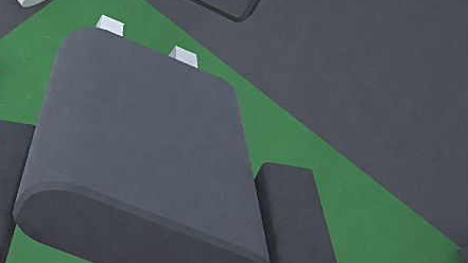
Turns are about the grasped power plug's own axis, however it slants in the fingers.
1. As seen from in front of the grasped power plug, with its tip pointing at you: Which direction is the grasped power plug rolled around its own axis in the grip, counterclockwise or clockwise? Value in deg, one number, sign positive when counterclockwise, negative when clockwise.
20
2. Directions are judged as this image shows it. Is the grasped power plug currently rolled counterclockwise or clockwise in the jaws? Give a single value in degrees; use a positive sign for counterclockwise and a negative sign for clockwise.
-20
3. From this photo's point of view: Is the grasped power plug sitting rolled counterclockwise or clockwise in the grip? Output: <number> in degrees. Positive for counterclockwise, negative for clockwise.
-20
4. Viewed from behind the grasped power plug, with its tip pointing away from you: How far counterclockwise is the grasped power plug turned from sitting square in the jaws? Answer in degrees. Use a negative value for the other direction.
-20
